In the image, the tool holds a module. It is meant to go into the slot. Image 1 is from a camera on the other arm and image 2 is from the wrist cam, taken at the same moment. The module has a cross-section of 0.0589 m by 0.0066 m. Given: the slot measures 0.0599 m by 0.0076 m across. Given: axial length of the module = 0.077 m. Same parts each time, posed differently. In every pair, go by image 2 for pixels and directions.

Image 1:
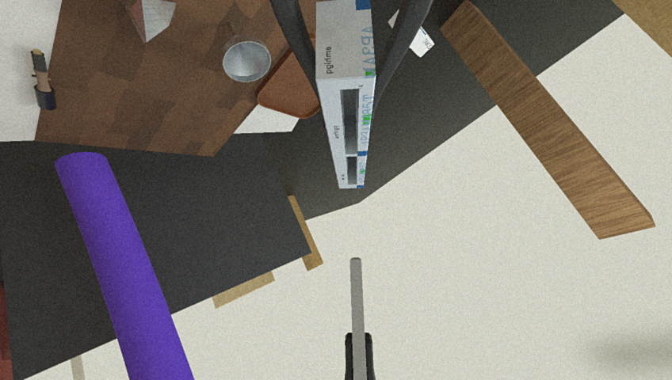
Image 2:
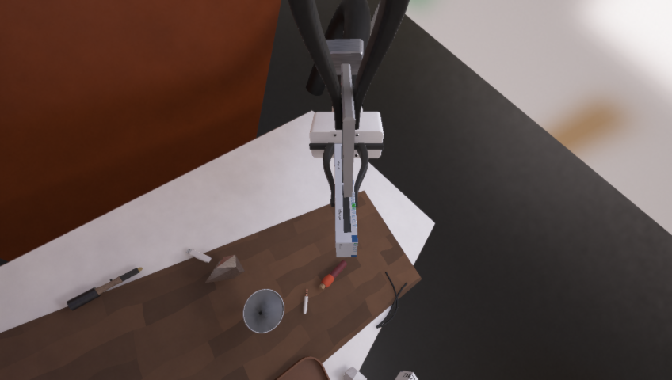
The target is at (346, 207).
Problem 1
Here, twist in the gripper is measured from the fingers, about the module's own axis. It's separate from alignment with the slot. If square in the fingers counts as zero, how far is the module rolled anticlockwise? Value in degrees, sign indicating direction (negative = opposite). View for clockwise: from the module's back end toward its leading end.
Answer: 0
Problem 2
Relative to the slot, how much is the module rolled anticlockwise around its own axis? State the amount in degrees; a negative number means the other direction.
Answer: 0
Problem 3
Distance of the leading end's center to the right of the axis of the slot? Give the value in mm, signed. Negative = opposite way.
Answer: 0.0
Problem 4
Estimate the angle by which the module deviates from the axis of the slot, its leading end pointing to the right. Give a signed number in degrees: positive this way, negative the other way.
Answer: 0
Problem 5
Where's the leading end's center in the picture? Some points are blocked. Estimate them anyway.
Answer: (346, 169)

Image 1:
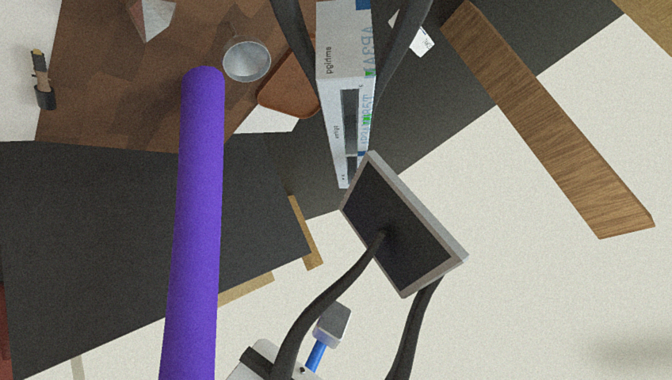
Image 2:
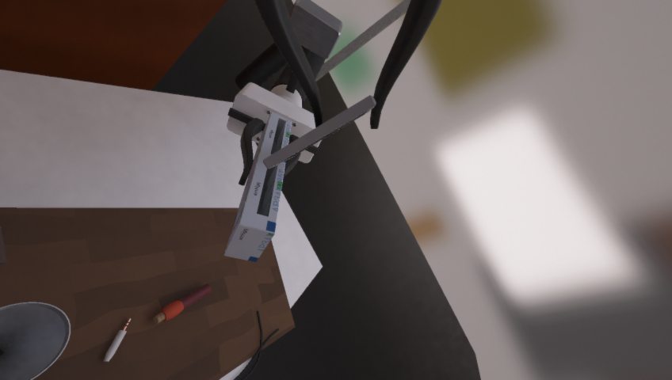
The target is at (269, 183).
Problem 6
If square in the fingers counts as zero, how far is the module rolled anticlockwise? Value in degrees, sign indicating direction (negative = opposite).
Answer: -5
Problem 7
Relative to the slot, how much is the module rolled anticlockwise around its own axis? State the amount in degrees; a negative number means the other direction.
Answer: -27
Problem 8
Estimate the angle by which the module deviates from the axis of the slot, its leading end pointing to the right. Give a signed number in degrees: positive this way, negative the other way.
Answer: -30
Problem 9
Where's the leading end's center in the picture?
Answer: (277, 159)

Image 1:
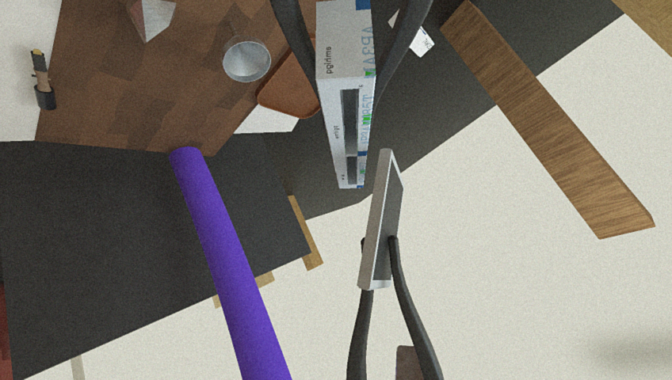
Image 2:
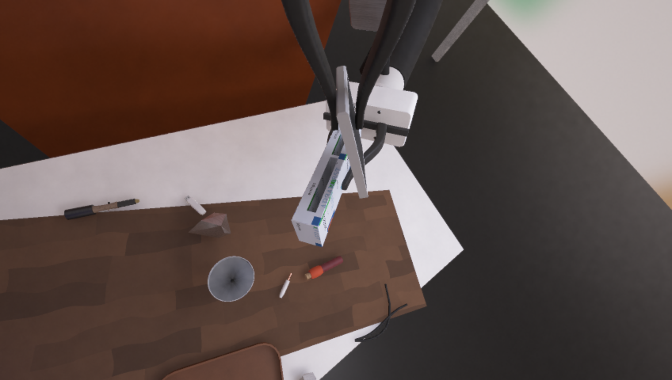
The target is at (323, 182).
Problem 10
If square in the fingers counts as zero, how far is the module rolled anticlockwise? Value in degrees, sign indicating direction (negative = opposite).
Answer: 0
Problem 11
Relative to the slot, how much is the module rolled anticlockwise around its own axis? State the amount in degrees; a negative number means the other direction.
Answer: 18
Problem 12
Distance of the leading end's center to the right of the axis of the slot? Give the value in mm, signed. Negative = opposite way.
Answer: 32.5
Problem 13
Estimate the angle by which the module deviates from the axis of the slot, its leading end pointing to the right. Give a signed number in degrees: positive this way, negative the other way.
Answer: 12
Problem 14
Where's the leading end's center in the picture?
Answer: (361, 171)

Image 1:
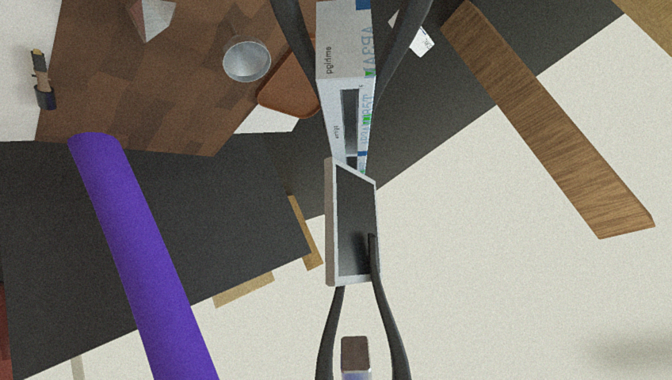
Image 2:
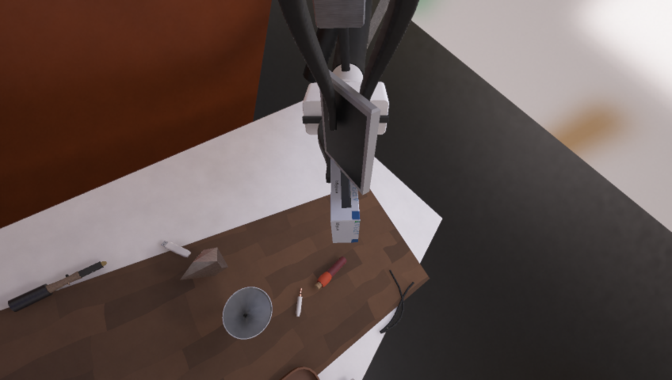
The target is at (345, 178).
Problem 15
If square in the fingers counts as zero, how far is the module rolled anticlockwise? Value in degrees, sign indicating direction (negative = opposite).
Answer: 31
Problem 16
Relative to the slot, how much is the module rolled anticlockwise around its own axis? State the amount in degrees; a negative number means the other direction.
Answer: 31
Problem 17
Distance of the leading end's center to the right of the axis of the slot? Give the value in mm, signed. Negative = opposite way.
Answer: 0.4
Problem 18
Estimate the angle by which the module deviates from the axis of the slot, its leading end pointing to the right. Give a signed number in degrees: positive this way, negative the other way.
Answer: 0
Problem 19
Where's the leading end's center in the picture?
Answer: (345, 171)

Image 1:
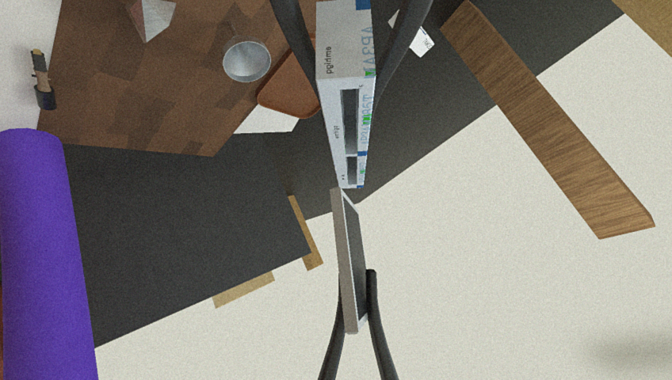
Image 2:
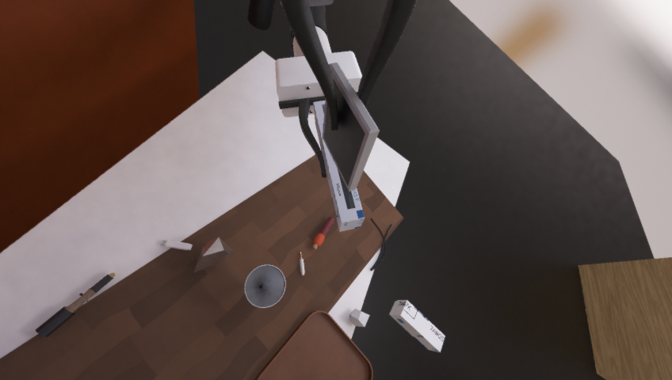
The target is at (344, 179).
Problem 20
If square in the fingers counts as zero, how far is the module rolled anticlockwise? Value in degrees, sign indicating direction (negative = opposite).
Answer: 22
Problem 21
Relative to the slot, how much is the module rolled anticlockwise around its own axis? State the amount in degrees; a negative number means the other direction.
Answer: 11
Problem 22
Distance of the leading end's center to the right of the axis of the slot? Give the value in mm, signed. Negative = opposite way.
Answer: -7.0
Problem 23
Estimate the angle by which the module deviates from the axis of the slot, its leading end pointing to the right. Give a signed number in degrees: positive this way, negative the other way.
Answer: -4
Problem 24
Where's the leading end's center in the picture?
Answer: (338, 162)
